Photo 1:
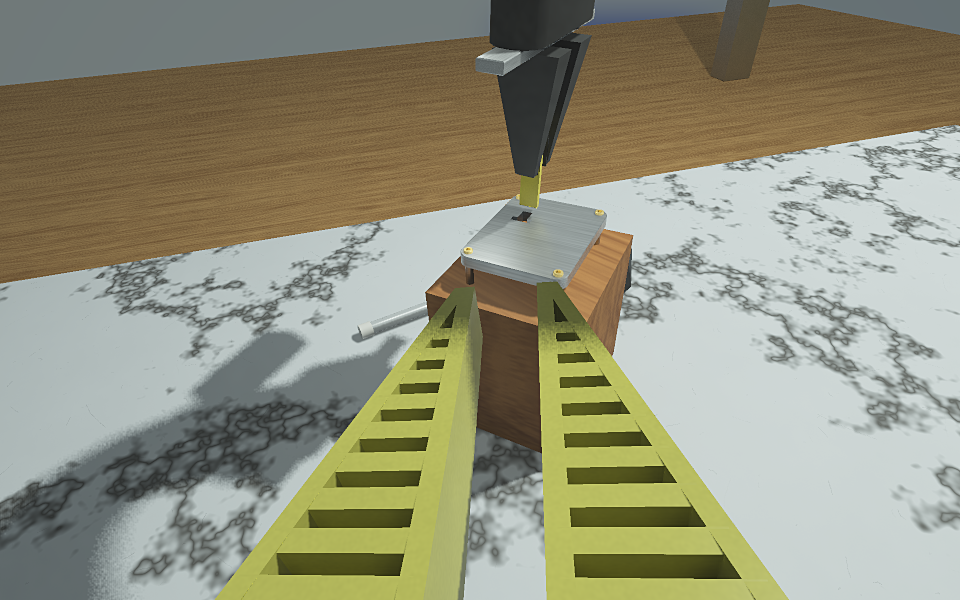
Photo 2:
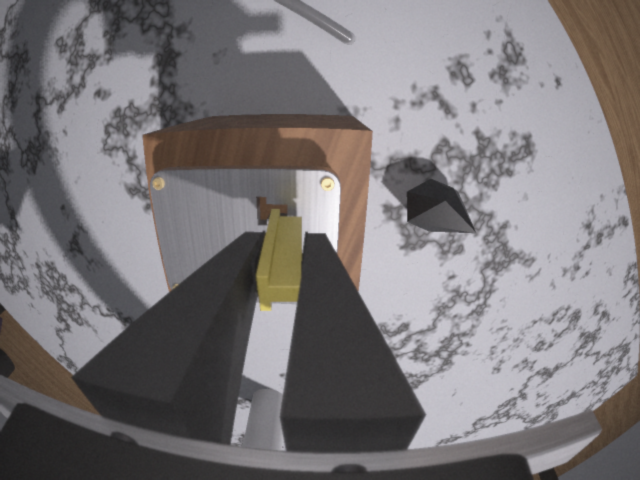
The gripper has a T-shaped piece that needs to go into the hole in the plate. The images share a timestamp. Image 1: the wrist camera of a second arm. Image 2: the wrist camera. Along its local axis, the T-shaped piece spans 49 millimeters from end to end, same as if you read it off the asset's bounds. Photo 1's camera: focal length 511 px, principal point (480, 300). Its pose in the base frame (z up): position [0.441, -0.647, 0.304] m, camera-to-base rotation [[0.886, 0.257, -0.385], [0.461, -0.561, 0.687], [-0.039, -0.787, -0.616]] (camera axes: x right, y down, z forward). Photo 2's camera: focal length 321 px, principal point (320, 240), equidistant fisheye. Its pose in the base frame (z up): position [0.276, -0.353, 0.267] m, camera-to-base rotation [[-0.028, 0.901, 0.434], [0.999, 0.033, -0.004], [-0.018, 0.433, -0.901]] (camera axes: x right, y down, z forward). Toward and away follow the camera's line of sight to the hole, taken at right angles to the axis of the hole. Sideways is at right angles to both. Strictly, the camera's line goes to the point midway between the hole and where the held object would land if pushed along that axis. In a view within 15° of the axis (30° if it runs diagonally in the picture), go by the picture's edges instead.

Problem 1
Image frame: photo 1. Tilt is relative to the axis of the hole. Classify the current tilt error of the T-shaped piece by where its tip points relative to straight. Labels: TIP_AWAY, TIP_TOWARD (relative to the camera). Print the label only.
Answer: TIP_TOWARD

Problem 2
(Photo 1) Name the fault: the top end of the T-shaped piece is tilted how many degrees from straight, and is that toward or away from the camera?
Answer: 3 degrees away from the camera

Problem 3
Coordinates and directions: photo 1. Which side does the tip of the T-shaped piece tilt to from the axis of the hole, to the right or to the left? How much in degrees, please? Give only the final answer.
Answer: Left, 3 degrees

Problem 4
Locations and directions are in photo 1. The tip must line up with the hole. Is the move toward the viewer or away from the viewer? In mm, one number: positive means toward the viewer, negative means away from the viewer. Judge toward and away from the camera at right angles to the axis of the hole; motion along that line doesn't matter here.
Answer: 5.9

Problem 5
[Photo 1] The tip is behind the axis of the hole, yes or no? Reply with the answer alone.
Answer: Yes

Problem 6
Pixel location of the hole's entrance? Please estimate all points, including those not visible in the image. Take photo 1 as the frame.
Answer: (523, 216)

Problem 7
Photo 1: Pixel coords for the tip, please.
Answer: (531, 203)

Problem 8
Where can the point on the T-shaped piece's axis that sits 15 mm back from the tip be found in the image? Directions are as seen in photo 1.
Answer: (533, 181)

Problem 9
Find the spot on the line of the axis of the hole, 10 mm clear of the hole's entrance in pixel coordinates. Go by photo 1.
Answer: (524, 202)

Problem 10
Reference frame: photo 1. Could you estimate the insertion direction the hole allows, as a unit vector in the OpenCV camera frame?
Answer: [0.04, 0.79, 0.62]

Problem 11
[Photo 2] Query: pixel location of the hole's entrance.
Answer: (271, 211)

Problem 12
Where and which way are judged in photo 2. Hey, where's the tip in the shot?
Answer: (287, 222)

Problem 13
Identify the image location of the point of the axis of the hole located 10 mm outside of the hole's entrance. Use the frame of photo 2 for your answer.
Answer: (268, 220)

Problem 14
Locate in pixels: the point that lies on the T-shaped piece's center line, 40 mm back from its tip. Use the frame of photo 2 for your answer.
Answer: (281, 277)

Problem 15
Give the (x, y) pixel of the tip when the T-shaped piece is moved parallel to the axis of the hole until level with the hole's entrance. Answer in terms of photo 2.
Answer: (288, 216)

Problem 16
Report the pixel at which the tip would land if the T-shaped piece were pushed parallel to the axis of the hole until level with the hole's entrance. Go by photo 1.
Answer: (531, 212)

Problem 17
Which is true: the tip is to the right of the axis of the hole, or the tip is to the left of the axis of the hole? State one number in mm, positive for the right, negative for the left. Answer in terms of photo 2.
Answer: 7.5

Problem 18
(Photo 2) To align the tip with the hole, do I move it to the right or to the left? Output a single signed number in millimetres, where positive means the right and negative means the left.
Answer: -7.5
